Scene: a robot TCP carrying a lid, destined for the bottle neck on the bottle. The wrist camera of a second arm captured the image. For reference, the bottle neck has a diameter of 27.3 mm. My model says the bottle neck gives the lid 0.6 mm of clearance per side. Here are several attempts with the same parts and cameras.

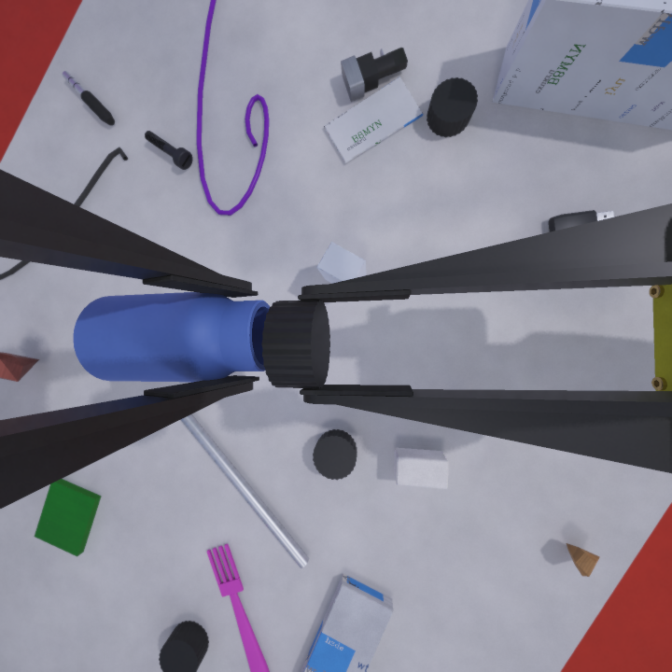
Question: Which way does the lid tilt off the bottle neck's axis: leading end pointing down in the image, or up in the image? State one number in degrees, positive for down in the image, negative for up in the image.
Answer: -1
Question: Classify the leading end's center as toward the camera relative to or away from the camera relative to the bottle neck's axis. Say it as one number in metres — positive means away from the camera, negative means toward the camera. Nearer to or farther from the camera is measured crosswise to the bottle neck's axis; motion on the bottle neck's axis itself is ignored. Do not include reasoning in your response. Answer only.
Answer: -0.0009
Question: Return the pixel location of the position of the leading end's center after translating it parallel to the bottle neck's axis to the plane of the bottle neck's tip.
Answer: (263, 344)

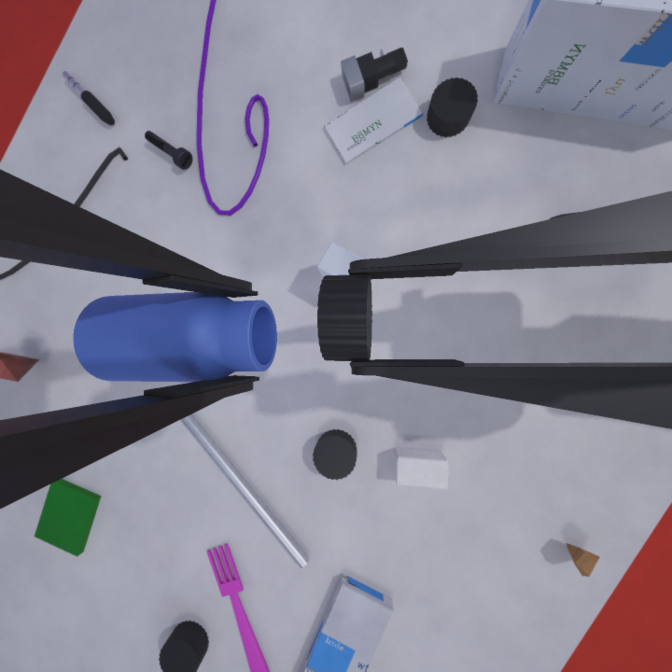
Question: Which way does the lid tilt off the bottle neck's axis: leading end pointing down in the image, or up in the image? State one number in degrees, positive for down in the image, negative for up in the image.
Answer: -2
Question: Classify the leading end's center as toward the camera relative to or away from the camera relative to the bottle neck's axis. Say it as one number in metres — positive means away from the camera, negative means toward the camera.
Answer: 0.0046
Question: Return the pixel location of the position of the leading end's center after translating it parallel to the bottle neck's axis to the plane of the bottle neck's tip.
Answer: (268, 319)

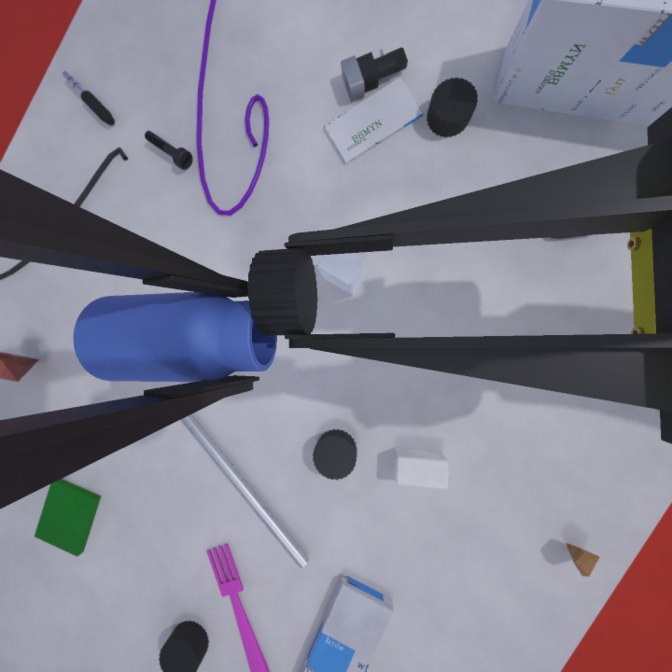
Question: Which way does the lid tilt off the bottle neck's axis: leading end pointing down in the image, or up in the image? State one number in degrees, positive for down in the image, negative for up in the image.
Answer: 0
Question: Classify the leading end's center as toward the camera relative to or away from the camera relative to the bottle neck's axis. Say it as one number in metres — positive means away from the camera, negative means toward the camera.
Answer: 0.0019
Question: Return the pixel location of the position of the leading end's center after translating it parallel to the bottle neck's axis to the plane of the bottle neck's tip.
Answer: (264, 294)
